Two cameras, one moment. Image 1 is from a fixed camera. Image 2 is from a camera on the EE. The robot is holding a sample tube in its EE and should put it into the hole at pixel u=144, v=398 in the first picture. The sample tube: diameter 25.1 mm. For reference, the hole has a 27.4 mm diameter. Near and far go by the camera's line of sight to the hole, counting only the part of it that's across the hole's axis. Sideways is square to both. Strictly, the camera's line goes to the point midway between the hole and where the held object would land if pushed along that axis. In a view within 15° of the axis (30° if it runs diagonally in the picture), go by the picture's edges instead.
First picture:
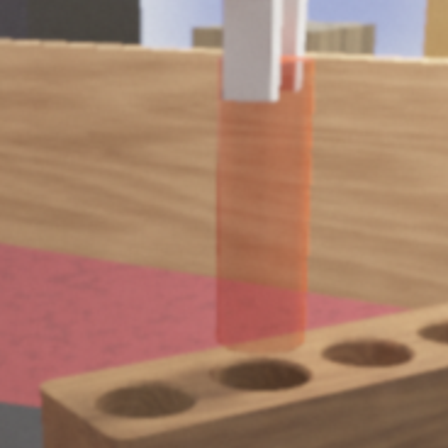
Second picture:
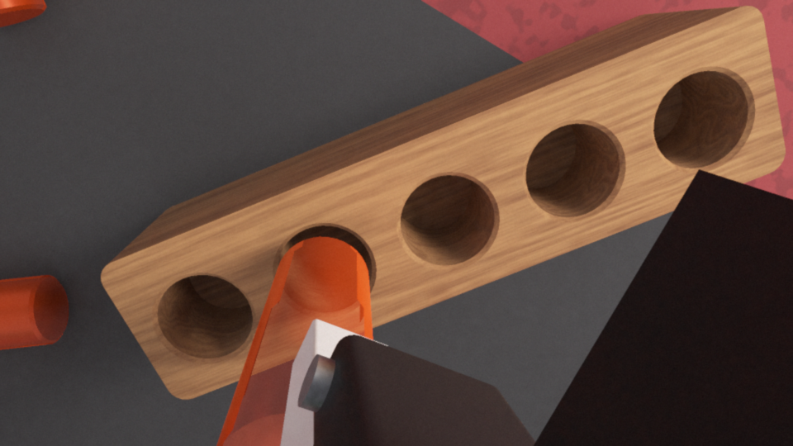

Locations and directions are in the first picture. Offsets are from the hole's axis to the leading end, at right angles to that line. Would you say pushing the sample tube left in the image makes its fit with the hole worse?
No
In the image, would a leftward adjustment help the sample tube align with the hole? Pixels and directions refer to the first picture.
Yes
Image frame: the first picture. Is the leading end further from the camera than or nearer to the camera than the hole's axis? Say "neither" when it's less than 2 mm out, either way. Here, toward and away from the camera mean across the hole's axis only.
further
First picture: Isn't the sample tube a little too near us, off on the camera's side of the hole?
No
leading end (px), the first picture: (260, 342)
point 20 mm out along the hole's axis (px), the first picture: (143, 327)
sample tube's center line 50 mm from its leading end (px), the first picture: (263, 165)
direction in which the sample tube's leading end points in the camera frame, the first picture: [0.01, 0.94, 0.34]
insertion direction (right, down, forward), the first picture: [0.00, 0.94, 0.35]
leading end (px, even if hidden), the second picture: (323, 278)
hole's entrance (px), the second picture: (204, 319)
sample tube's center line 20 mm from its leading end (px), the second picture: (318, 311)
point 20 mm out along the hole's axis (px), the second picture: (185, 355)
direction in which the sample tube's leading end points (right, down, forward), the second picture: [-0.07, -0.29, 0.95]
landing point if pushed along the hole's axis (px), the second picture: (324, 266)
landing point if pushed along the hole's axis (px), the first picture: (259, 371)
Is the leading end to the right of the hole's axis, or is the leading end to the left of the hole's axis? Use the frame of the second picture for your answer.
right
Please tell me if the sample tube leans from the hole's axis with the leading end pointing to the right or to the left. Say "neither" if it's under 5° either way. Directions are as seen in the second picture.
neither
